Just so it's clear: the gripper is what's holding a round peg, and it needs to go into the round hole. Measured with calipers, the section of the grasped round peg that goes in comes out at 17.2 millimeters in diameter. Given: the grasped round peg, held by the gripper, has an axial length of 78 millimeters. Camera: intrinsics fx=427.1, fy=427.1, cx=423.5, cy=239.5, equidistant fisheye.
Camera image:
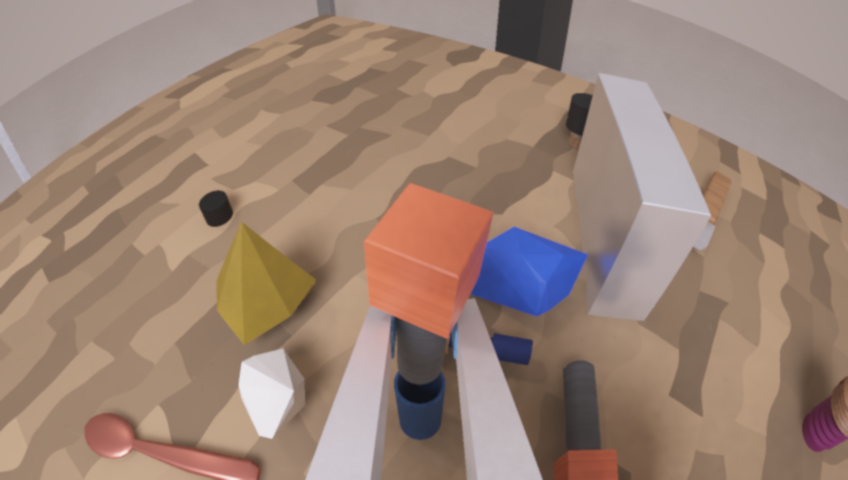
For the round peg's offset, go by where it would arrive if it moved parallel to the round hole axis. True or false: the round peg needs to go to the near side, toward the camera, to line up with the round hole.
True

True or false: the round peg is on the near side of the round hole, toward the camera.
False

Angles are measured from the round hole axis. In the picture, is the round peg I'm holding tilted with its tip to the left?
Yes

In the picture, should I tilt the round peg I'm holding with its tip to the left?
No
